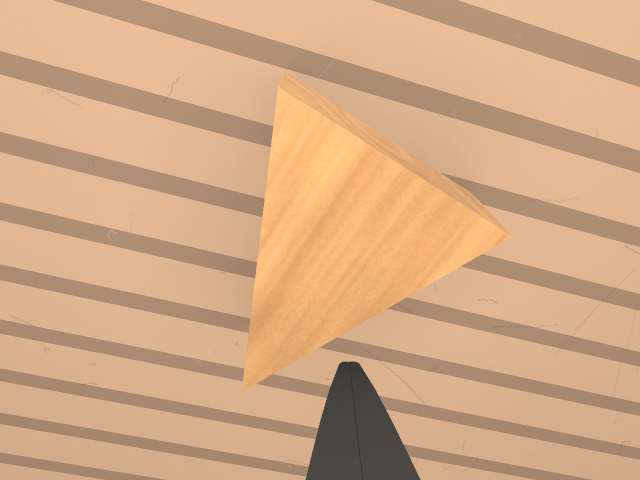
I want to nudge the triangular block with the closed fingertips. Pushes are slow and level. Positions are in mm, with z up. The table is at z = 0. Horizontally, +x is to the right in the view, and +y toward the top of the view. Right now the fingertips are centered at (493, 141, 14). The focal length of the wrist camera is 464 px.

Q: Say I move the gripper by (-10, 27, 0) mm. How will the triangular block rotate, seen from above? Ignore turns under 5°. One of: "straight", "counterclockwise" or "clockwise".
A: clockwise
